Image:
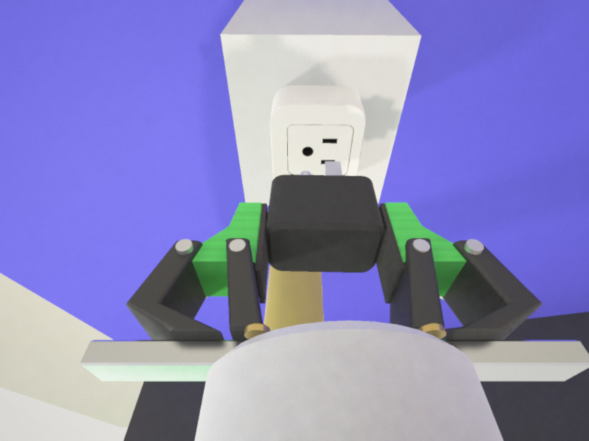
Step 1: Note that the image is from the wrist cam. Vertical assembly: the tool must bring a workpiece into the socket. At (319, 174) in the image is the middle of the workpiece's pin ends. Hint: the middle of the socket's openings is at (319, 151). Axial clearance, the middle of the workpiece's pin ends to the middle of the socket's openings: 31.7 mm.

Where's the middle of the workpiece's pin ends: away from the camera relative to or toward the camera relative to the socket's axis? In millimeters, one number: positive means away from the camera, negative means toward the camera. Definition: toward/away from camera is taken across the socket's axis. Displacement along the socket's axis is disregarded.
-8.8

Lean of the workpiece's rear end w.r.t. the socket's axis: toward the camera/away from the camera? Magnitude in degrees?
0 degrees

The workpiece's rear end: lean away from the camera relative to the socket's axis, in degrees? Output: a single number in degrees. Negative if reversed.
0

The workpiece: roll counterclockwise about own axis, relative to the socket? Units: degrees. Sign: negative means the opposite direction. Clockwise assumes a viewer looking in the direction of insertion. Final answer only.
0

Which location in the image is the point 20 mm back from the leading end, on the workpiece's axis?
(320, 205)

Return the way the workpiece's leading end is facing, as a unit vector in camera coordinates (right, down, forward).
[0.03, -0.71, 0.71]

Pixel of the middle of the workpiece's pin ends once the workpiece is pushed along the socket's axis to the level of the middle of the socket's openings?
(317, 136)

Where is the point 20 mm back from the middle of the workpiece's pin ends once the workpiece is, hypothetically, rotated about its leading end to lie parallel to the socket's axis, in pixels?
(320, 205)

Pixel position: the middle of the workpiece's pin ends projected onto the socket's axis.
(321, 190)

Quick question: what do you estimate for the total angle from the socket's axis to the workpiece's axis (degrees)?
0
